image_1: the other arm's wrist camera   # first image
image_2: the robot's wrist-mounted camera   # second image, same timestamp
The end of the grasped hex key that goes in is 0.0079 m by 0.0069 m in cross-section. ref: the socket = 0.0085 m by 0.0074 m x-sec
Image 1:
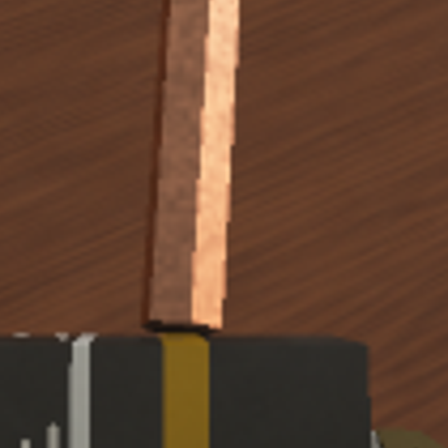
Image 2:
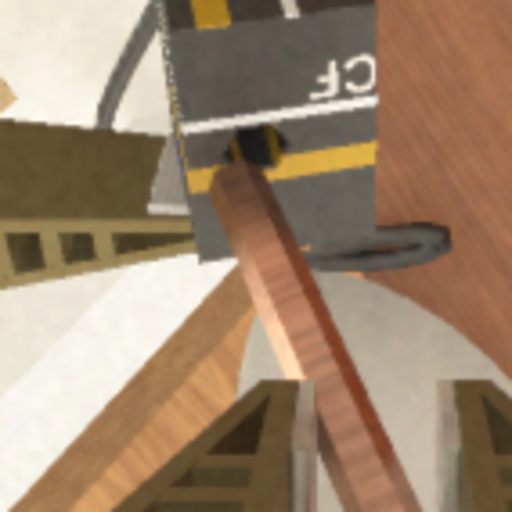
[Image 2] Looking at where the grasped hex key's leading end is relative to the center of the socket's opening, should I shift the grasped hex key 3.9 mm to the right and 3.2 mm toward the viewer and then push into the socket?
Not yet. Swing the grasped hex key's rear end 8.0 deg to the left and 4.8 deg toward the viewer, pivoting on its tip. Turn it 12.4 deg clockwise, as seen from its rear end. Then make that move, and guide it straight in.
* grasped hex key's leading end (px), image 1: [180, 331]
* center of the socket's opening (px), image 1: [141, 340]
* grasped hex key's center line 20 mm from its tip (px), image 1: [192, 125]
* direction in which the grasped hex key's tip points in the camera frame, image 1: [-0.07, 0.97, -0.23]
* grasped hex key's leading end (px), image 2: [234, 178]
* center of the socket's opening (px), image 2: [257, 149]
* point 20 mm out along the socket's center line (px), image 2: [285, 257]
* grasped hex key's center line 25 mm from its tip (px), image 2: [297, 319]
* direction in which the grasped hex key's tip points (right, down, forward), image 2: [-0.40, -0.68, 0.61]
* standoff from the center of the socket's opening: 1.0 mm
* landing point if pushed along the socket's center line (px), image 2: [232, 173]
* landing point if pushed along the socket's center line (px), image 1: [180, 341]

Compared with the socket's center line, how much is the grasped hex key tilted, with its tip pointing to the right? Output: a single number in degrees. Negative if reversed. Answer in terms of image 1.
-3.7

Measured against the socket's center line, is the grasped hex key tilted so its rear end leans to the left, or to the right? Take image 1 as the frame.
right
